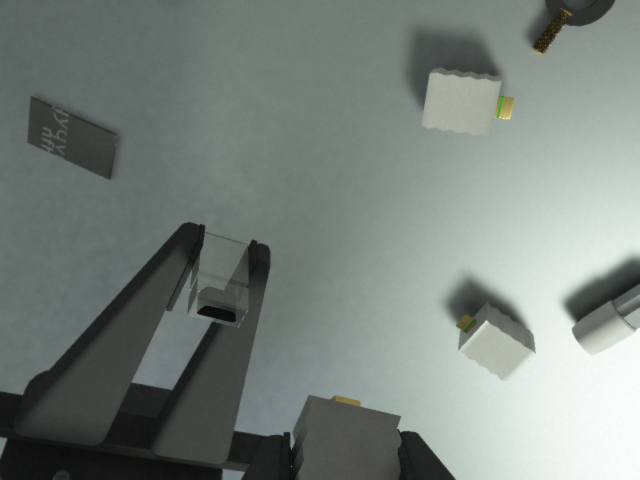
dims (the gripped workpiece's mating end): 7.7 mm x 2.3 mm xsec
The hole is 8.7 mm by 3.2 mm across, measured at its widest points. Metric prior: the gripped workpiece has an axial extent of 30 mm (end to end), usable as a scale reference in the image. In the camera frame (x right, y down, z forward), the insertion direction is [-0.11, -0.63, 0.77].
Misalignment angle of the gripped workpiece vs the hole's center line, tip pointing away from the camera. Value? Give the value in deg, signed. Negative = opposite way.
-2

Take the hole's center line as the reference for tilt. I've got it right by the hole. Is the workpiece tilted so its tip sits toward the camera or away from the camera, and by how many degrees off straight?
Tip toward the camera, 2°

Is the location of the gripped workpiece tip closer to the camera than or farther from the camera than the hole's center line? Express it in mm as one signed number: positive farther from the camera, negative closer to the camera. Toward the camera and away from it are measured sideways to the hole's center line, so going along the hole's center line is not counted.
17.6

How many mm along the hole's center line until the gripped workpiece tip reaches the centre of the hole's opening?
12.5 mm

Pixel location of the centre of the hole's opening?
(217, 313)

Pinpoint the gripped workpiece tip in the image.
(346, 400)

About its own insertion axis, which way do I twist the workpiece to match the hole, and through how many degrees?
Clockwise, through 12 degrees.

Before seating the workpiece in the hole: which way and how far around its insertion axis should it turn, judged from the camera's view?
clockwise 12°

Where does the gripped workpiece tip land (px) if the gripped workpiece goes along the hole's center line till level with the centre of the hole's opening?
(339, 355)

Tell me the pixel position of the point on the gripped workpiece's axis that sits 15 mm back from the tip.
(342, 465)
